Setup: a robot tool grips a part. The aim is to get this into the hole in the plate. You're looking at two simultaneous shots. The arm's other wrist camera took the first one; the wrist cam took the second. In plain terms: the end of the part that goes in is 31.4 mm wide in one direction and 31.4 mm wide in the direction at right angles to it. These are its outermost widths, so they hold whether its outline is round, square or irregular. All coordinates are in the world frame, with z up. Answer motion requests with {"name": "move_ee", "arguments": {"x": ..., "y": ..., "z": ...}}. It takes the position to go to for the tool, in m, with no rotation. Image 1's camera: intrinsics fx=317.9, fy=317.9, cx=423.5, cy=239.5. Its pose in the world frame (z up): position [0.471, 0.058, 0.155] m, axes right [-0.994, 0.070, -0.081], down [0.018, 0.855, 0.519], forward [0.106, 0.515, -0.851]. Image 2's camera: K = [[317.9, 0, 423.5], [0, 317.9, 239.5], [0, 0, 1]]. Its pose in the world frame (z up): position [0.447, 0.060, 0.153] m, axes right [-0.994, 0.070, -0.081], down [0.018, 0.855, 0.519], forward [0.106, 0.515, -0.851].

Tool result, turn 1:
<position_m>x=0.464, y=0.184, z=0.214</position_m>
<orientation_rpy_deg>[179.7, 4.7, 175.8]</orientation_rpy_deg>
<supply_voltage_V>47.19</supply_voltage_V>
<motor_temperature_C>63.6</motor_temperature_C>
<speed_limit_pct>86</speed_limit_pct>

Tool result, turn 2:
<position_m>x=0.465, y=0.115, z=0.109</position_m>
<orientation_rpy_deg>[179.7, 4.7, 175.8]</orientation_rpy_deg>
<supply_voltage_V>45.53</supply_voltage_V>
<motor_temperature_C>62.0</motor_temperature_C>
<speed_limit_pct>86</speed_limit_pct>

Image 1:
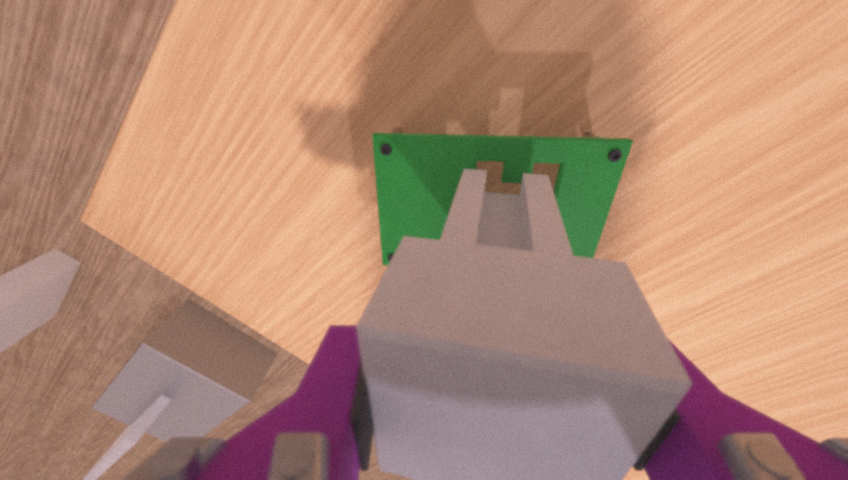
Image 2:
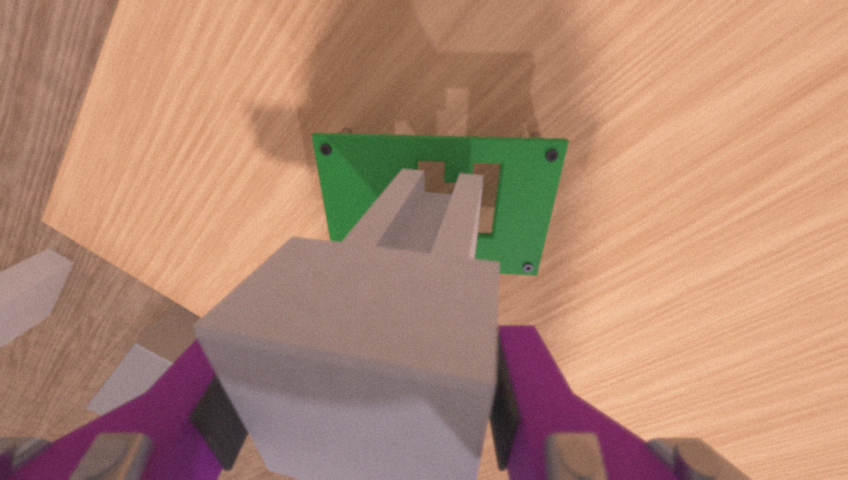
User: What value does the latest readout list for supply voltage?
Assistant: 45.53 V
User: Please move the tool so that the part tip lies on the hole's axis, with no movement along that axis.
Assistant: {"name": "move_ee", "arguments": {"x": 0.458, "y": 0.115, "z": 0.109}}
